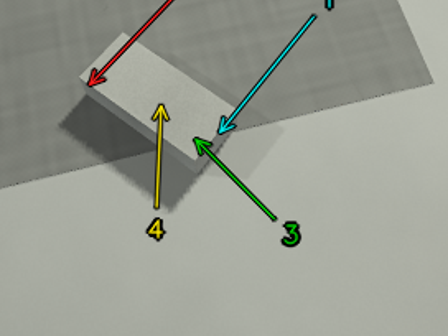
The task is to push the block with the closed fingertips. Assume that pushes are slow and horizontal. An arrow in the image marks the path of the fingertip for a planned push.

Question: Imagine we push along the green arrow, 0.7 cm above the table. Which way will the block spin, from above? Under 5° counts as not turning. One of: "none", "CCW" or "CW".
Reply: none
